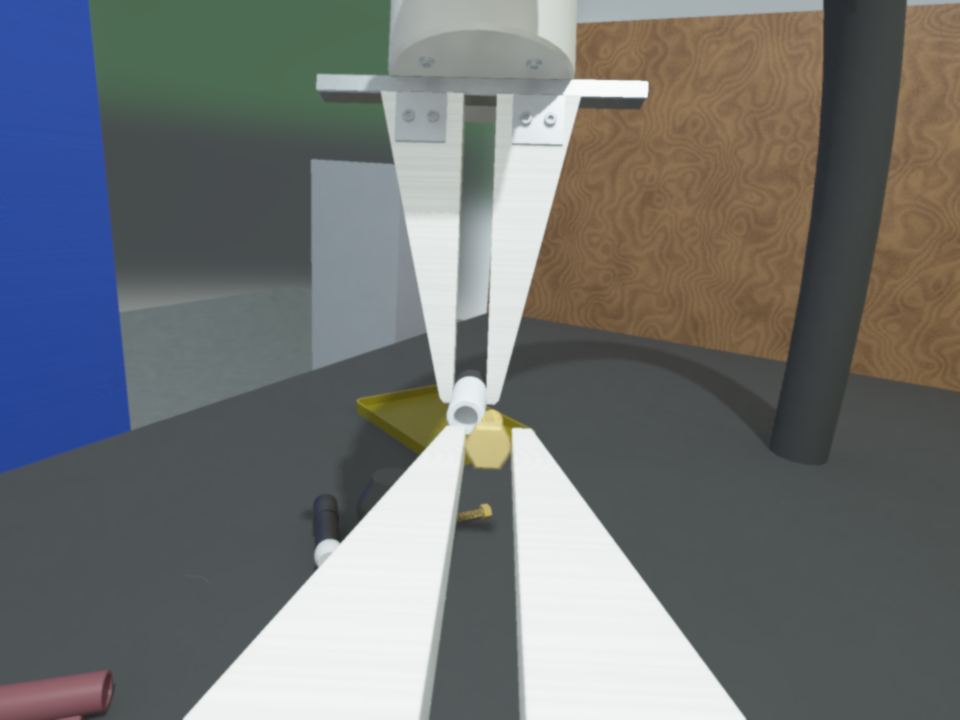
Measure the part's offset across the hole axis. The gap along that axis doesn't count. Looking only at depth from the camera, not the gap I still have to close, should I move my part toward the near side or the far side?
Toward the far side.
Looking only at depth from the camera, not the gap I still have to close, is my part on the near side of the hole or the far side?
It's on the near side.
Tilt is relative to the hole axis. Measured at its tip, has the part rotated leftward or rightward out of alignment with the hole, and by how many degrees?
Rightward, 2°
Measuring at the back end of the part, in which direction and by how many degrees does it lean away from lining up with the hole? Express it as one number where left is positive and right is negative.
+2°
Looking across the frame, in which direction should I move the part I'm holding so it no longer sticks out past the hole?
To the left.
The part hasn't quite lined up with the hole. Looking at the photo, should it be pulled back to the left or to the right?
It should be pulled back to the left.
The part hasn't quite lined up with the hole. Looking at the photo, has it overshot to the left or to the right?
It has overshot to the right.
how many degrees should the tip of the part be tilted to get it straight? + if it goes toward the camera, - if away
+11°
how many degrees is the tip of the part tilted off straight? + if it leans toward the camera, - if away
-11°
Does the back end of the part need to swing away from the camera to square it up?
Yes
